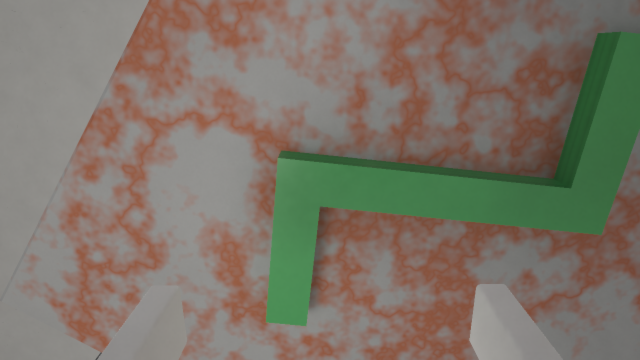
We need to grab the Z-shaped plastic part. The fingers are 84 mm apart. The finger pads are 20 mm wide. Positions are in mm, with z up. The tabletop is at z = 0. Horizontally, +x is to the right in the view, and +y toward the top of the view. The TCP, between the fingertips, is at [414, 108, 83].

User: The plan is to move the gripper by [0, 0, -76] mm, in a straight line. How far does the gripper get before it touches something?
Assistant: About 70 mm

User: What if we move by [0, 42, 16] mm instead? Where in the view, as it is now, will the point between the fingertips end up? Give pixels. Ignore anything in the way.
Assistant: [328, 197]

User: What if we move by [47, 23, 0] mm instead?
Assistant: [500, 243]
